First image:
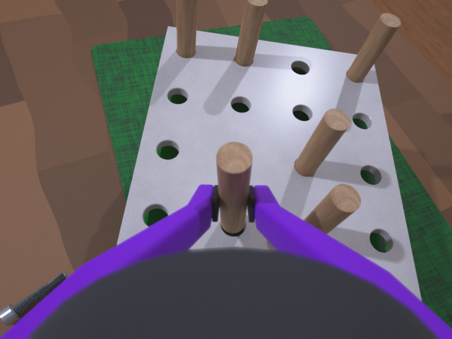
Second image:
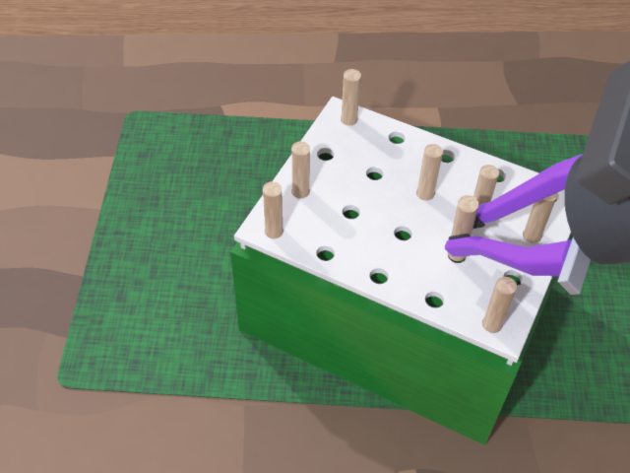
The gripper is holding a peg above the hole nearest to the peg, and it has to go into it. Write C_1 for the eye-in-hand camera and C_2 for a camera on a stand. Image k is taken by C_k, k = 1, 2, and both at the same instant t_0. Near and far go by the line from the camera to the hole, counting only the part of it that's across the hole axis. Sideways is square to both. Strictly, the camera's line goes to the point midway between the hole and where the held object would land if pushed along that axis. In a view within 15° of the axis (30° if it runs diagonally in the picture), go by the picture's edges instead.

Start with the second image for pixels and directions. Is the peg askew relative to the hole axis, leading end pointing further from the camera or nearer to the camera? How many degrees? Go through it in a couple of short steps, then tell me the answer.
Leading end at [457, 252]
50 mm back along its center line: [466, 211]
If it were straight, that would be at [469, 202]
The difference has a component of 8.8 px nearer to the camera
At about 1.35 px/mm, that's 8.8 / 1.35 = 6.5 mm
Its tail end leans asin(6.5 / 50) = 7° that way, so its leading end points further from the camera
Final answer: further, 7°
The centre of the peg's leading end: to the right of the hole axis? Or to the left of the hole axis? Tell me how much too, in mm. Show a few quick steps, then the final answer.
Leading end at [457, 252], hole at [457, 255]
Gap along the axis ≈ 3.0 mm
Pushed straight in, it lands at [456, 255]
Its miss has a component of 0.8 px to the left
Scale that way ≈ 1.62 px/mm
Offset = 0.8 / 1.62 = 0.5 mm
Final answer: left, 0.5 mm
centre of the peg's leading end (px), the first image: [233, 221]
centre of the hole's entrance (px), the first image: [233, 224]
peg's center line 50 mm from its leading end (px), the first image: [234, 170]
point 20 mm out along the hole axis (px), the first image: [240, 208]
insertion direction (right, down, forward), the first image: [-0.12, 0.48, 0.87]
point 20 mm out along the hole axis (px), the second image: [462, 236]
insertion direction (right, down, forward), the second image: [-0.02, 0.59, 0.81]
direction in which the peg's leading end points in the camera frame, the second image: [0.04, 0.49, 0.87]
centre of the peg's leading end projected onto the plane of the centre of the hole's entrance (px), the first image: [232, 223]
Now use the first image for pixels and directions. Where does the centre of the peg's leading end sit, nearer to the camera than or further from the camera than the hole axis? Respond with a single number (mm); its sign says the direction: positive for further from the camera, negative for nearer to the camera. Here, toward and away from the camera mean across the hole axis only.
0.2
